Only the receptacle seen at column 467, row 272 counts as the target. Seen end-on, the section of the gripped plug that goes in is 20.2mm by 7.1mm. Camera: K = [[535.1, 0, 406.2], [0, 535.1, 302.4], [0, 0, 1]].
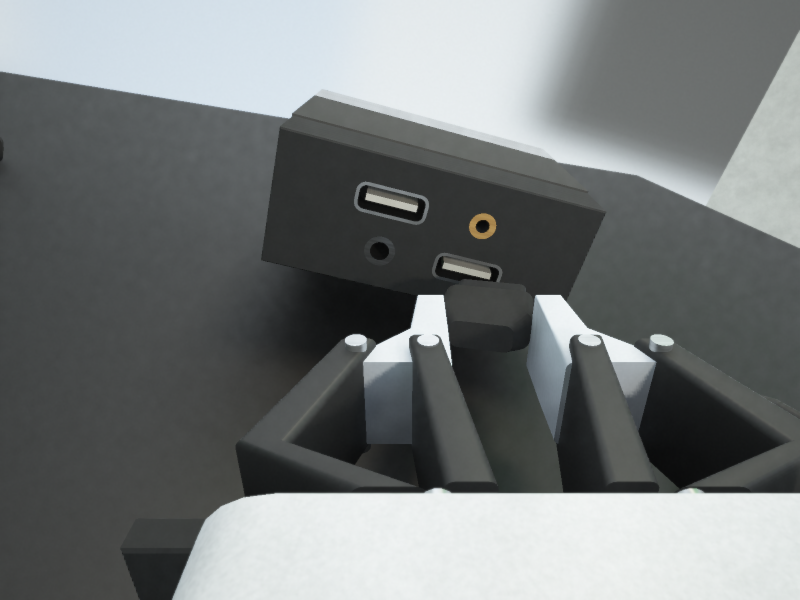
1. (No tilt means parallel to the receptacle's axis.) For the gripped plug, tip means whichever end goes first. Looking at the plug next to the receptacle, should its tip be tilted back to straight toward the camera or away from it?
Its tip should be tilted back toward the camera.
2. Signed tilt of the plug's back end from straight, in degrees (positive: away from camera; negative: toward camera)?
-8°
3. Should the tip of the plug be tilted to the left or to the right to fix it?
The tip should be tilted to the left.
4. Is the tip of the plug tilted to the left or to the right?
The tip is tilted to the right.
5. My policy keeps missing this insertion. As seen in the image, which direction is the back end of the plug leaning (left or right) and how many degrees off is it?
Left, 12 degrees
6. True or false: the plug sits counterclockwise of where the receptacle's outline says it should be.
True.
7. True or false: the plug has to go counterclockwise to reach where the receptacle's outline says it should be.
False.
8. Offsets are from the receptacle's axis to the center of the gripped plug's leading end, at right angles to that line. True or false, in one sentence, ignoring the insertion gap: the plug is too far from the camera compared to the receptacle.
True, it is too far from the camera.
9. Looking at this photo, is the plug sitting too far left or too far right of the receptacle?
It's sitting too far right.
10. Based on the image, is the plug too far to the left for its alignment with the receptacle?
No
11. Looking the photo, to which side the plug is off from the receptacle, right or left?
Right
